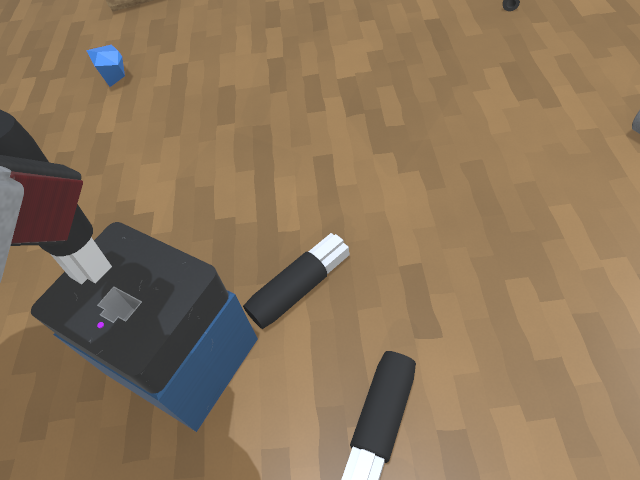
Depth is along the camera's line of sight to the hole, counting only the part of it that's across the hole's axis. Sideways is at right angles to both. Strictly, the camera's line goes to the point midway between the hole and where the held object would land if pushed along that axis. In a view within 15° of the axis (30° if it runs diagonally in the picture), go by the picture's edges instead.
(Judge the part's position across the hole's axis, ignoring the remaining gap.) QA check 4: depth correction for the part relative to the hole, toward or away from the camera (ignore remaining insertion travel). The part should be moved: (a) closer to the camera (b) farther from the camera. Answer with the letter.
a

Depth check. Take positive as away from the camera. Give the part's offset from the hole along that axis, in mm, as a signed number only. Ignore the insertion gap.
+1.5

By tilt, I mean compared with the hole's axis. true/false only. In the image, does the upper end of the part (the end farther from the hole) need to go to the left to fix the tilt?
true

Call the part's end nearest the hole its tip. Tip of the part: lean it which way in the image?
Right
